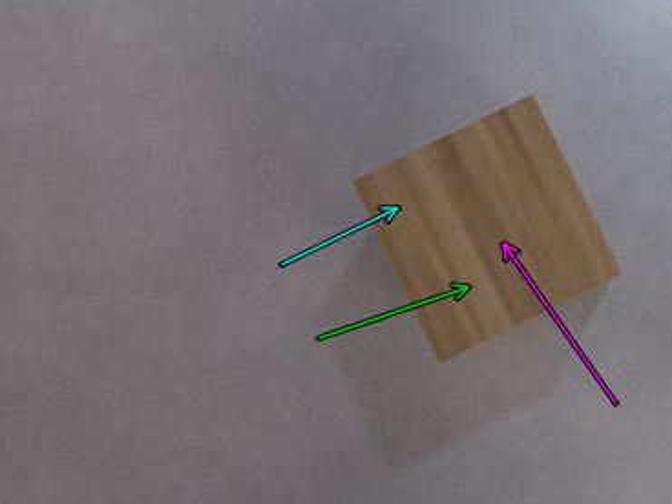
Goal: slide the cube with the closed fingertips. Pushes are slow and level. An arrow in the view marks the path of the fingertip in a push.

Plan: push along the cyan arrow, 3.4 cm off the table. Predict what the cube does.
It slides, and turns clockwise by about 15° (seen from above).

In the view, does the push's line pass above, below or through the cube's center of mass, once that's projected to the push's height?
Above it

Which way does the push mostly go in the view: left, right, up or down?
right

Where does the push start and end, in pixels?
From (281, 264) to (397, 208)
